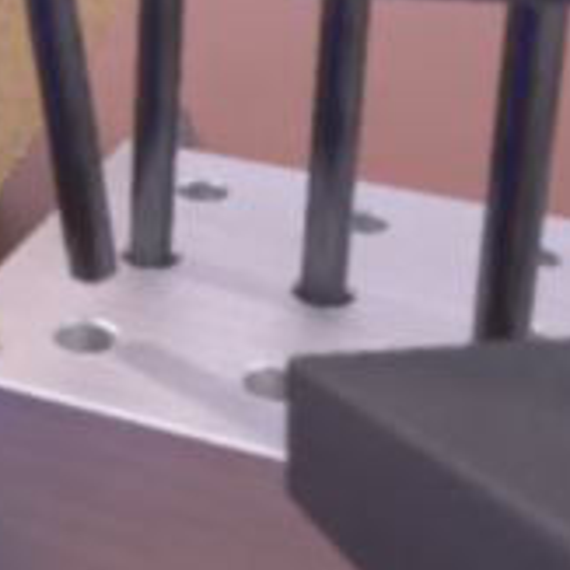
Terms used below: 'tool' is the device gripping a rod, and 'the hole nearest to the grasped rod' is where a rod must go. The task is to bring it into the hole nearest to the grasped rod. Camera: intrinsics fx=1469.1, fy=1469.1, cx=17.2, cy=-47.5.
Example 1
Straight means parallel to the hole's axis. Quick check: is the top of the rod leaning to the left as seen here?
Yes.
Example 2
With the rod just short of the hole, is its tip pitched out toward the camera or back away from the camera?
Back away from the camera
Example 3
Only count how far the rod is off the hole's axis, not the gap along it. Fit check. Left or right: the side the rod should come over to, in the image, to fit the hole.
Left
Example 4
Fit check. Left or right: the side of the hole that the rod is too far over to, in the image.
Right
